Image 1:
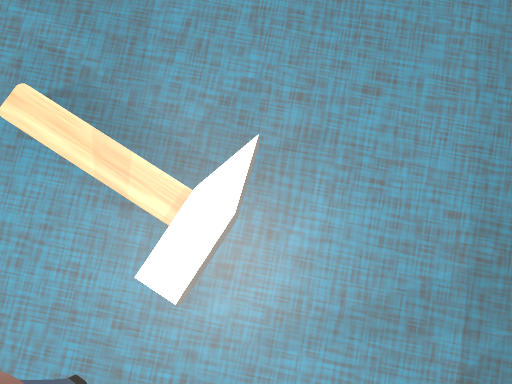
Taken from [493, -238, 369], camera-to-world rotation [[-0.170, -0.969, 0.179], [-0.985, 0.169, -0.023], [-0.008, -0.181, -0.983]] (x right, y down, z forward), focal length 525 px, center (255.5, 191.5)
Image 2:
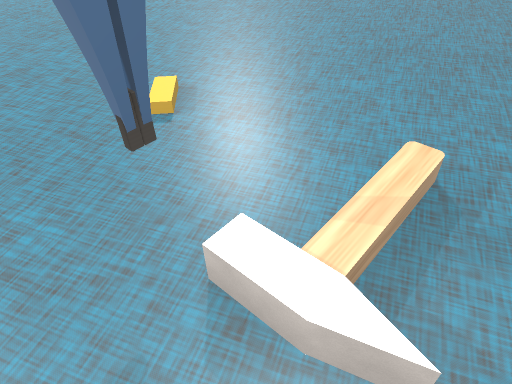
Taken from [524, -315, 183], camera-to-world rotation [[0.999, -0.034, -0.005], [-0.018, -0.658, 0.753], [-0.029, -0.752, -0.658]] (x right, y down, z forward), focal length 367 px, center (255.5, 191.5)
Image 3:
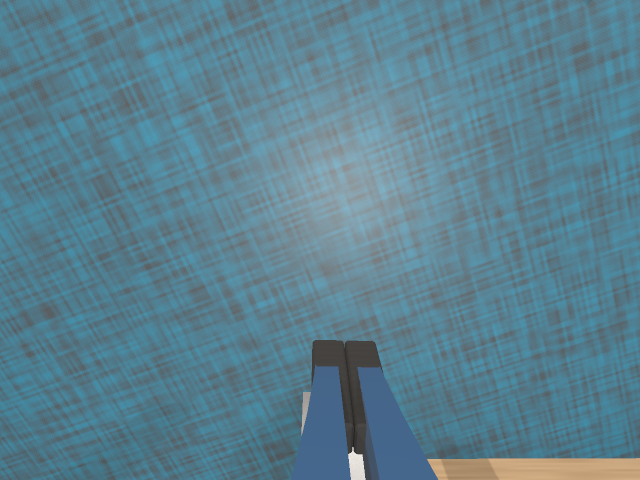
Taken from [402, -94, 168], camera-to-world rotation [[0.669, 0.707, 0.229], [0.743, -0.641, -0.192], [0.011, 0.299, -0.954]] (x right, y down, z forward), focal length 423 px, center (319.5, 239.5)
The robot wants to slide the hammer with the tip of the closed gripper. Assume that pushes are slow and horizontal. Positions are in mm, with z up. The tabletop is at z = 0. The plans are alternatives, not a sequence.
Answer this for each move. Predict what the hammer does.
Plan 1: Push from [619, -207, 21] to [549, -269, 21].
It slides, and turns clockwise by about 40° (seen from above).
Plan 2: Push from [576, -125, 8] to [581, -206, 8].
It slides, and turns clockwise by about 55° (seen from above).
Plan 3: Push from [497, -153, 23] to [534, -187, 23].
It slides along with almost no turn.
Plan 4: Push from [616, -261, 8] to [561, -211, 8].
It slides, and turns clockwise by about 15° (seen from above).
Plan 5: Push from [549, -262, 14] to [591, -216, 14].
It slides, and turns counterclockwise by about 35° (seen from above).
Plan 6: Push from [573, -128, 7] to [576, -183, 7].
It slides, and turns clockwise by about 30° (seen from above).
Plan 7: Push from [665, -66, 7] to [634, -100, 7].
It slides along with almost no turn.
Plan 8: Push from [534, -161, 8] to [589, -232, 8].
It slides, and turns clockwise by about 50° (seen from above).
